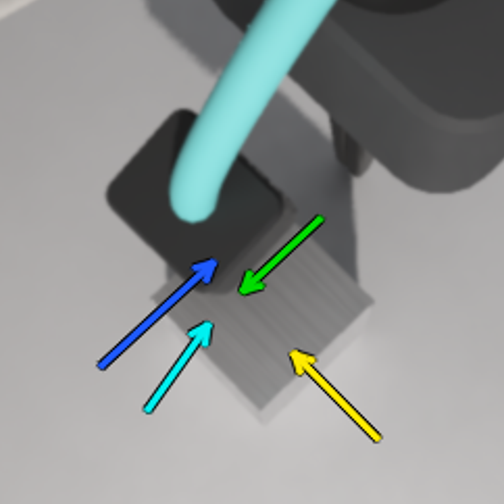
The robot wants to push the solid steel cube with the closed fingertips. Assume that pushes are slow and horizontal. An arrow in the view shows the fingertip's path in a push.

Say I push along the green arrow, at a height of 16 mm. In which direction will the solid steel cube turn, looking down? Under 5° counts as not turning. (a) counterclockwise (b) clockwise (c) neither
a
